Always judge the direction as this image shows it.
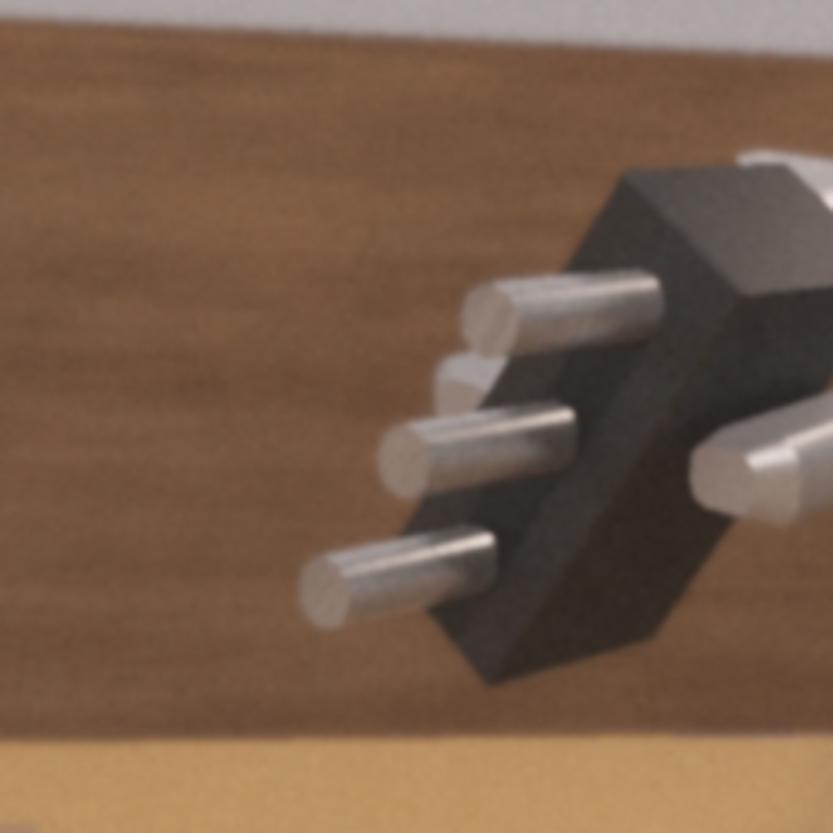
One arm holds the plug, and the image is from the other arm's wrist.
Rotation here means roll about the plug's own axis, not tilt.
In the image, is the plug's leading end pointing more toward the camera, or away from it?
Toward

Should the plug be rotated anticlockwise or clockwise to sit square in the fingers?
Anticlockwise
